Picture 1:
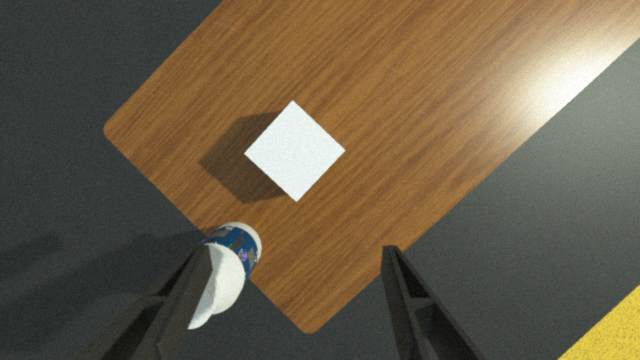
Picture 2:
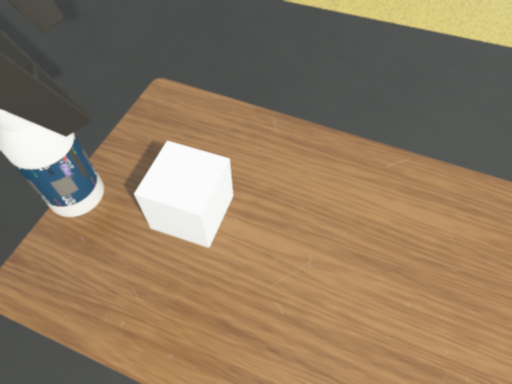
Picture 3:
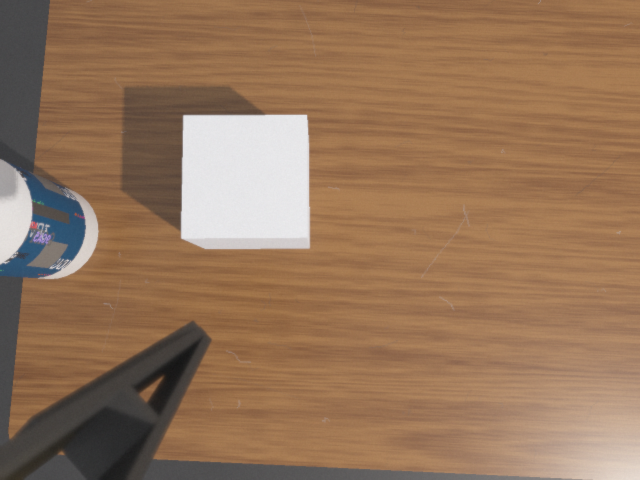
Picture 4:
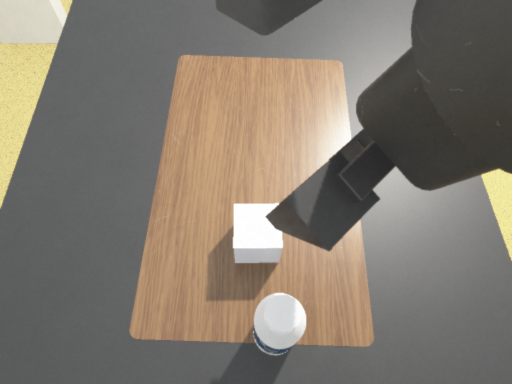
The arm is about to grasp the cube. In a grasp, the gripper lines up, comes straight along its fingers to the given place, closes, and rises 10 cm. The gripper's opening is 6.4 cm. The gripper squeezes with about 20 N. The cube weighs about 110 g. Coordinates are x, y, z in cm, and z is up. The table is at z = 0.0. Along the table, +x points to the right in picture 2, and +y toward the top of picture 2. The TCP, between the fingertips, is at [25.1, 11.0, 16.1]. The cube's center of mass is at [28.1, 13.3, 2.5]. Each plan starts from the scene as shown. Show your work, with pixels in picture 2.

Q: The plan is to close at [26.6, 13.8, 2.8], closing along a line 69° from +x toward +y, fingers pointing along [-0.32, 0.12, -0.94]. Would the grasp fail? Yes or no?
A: Open fingertips: [146, 223] and [187, 156]
Their height above the table: 2.8 cm
Way in: clear.
The fingers overlap it by 2.5 cm from their tips.
Width at the pads: 4.8 cm
Once gripped, the pads press on it head-on.
Weight: about 110 g
Center of mass: [188, 195]
The pads can hold that.
Answer: No

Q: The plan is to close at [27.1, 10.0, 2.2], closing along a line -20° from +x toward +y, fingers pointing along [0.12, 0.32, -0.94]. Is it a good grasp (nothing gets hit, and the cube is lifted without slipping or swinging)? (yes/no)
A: Open fingertips: [129, 223] and [211, 251]
Their height above the table: 2.2 cm
Way in: clear.
Between the pads: nothing. They close 0.5 cm to the side of it.
Answer: no

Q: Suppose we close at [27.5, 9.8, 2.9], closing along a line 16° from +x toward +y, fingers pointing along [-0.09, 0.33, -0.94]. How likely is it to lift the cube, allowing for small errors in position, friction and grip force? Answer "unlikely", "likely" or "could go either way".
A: Open fingertips: [126, 247] and [219, 224]
Their height above the table: 2.9 cm
Way in: clear.
The fingers overlap it by 1.9 cm from their tips.
They meet a corner or a slope.
That's too steep for friction to hold.
Answer: unlikely
